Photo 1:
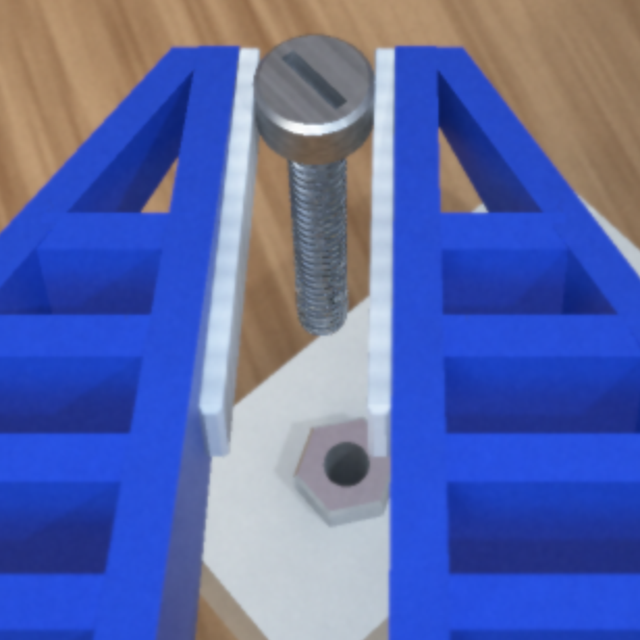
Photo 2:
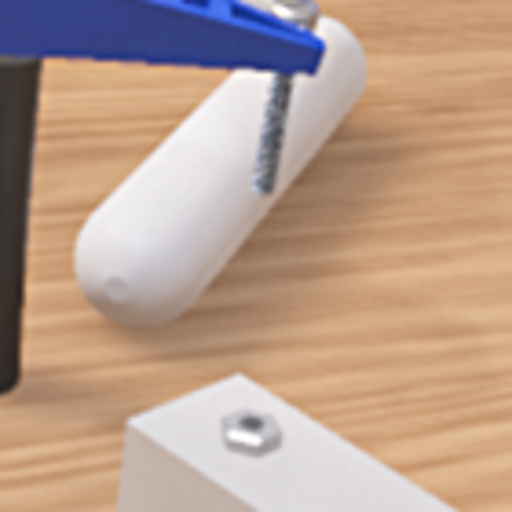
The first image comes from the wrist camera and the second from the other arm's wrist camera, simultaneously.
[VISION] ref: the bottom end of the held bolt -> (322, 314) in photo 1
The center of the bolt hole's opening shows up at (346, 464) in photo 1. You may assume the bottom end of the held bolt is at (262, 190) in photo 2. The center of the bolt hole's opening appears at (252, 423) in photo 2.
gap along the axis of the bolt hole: 43 mm
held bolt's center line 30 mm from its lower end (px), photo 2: (294, 13)
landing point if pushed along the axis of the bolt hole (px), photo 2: (230, 418)
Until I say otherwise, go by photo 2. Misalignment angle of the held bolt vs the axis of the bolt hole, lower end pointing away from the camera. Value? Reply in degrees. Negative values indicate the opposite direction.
1
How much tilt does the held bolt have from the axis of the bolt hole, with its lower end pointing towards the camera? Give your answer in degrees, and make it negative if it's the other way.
-1
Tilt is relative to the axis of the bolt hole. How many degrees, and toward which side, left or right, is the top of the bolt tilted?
2 degrees, right
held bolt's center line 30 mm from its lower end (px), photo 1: (314, 92)
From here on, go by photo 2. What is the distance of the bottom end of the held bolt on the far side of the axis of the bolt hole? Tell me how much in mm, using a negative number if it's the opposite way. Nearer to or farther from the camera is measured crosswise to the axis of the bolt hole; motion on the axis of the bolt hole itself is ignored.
1
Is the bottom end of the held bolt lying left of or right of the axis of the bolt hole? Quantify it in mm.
left, 4 mm
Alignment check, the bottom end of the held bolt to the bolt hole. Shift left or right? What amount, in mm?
right, 4 mm
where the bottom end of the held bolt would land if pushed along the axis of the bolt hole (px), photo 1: (336, 498)
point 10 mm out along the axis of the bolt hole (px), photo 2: (259, 372)
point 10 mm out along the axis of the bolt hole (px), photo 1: (344, 427)
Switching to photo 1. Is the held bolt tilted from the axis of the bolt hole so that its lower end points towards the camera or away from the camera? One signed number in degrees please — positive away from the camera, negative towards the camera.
-2
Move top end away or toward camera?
toward
